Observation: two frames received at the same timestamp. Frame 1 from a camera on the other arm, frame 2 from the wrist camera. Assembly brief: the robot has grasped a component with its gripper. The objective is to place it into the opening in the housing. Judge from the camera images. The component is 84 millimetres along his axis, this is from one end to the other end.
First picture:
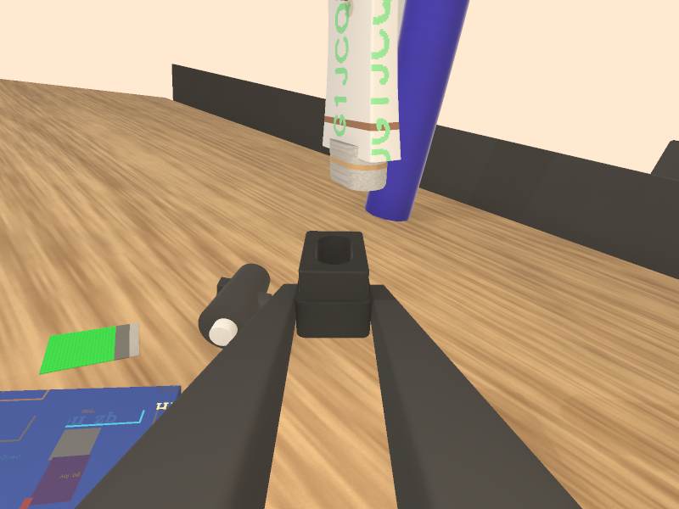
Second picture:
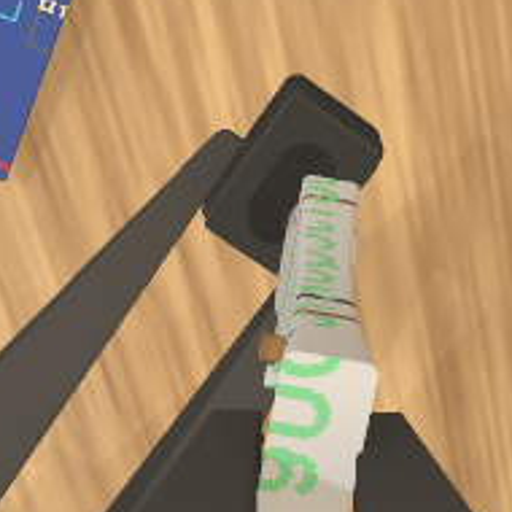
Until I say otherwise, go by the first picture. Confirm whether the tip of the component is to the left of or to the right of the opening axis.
right
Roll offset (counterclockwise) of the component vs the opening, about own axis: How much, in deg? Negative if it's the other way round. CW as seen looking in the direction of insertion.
26
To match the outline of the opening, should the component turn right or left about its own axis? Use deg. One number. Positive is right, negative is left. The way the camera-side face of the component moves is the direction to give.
-26
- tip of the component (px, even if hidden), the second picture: [316, 253]
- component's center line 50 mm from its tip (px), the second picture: [310, 365]
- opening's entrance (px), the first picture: [334, 248]
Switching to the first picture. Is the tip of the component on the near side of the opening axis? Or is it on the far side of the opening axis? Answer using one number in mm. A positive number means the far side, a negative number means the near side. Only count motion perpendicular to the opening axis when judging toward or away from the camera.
-1
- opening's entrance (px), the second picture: [290, 194]
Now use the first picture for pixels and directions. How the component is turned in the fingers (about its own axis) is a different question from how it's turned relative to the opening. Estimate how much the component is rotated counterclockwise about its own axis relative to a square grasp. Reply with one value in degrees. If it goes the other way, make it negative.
-9
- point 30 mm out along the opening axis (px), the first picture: [335, 157]
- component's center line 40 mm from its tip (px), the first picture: [359, 23]
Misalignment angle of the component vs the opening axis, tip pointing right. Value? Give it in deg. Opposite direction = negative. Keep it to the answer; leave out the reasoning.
1
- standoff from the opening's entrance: 23 mm
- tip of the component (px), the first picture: [356, 182]
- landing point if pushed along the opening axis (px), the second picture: [316, 216]
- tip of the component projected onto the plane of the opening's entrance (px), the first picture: [354, 250]
